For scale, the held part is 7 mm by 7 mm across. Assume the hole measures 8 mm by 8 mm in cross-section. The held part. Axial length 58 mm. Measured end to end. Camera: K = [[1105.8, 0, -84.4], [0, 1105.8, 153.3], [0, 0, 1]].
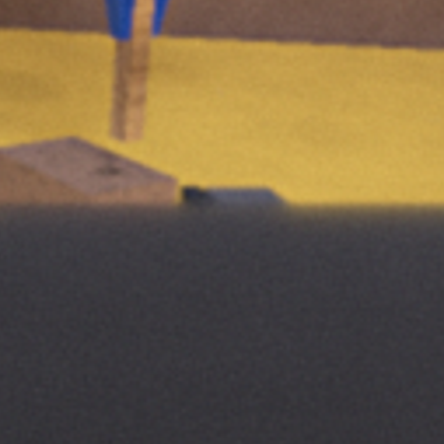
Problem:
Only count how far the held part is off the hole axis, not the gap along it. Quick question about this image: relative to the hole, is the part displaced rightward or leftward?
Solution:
It's displaced rightward.
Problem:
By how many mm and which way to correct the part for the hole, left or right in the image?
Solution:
4 mm left
